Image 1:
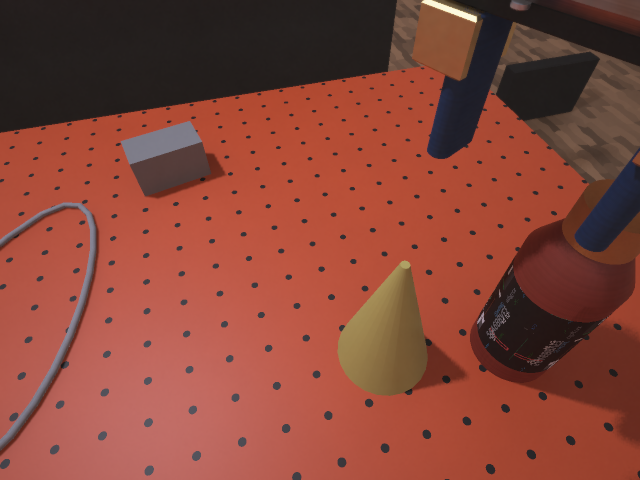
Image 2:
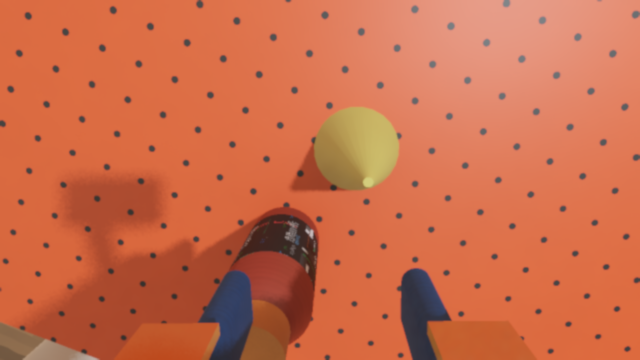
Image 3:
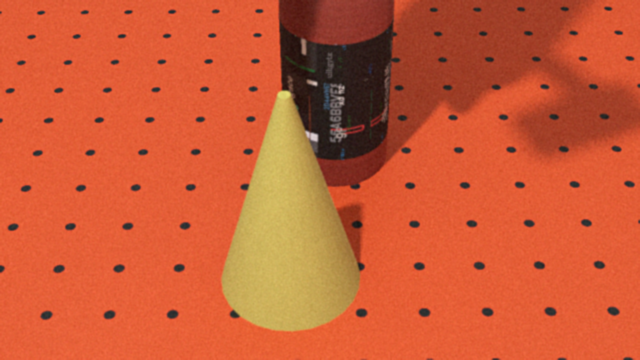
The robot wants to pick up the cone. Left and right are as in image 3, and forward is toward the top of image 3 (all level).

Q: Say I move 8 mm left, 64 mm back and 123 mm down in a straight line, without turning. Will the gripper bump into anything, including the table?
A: Yes.
